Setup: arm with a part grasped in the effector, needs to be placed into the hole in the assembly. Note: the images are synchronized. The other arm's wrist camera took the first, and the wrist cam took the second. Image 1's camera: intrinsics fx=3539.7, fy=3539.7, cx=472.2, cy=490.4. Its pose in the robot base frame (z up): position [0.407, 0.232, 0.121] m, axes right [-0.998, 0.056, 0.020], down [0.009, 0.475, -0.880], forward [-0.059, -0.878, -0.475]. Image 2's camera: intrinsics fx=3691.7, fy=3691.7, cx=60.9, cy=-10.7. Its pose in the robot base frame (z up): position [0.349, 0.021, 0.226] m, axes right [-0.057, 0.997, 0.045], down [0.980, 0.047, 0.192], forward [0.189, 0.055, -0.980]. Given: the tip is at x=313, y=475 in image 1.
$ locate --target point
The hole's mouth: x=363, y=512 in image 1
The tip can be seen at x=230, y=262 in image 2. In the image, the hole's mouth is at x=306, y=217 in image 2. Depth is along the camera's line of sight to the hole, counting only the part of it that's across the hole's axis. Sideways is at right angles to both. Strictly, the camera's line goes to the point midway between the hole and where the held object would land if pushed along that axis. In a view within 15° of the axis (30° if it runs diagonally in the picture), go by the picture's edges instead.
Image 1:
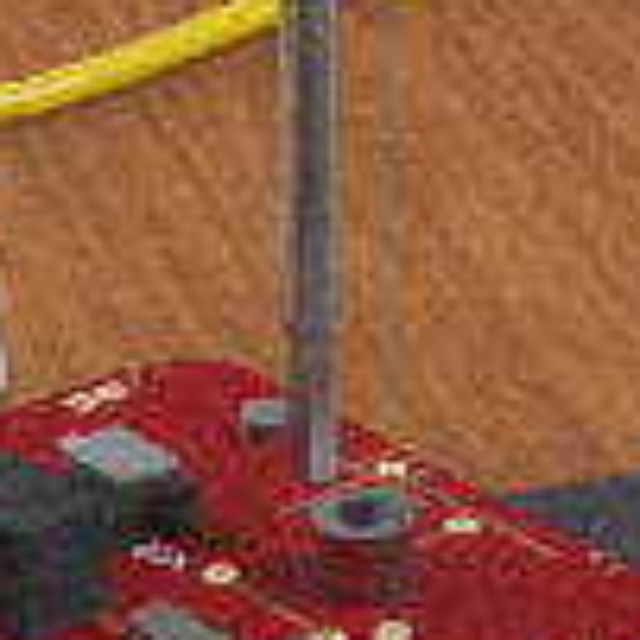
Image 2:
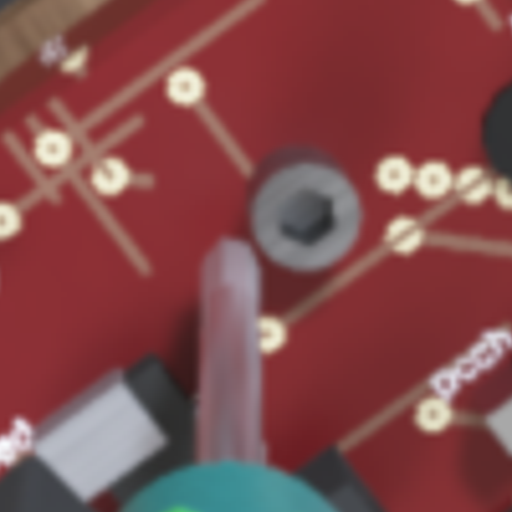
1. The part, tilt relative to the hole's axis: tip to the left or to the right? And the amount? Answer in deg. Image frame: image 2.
5 degrees right
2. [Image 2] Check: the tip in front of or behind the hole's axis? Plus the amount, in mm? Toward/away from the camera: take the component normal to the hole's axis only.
0.9 mm behind
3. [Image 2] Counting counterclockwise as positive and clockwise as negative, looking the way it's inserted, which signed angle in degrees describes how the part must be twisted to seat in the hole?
-12°
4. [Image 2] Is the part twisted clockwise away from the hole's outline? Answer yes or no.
No
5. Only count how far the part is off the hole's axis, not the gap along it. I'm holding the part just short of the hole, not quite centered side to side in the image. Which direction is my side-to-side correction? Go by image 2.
Rightward.
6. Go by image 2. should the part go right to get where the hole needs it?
yes
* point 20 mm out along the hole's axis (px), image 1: x=364, y=203
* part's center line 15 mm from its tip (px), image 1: x=310, y=239
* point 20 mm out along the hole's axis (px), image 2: x=348, y=312
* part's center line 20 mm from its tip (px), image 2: x=230, y=365
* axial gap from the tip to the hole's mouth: 0.3 mm
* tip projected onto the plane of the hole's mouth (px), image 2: x=230, y=261
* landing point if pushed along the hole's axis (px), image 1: x=313, y=479
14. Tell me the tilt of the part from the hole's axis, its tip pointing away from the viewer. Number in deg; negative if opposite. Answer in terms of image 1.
-5
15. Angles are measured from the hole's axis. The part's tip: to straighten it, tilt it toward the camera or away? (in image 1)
Away, by 5°.
